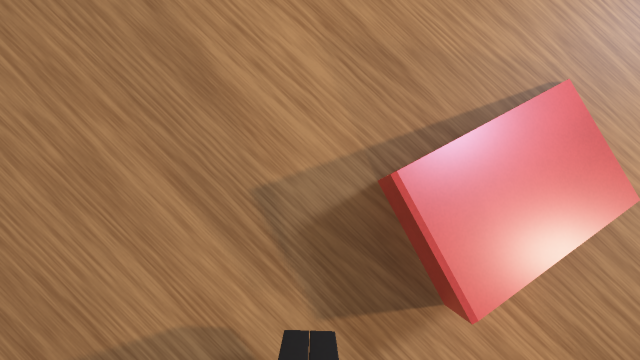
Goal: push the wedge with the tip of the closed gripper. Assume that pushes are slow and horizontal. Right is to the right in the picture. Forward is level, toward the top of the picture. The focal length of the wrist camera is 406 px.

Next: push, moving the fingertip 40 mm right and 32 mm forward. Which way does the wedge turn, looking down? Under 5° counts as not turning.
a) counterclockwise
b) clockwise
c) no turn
c
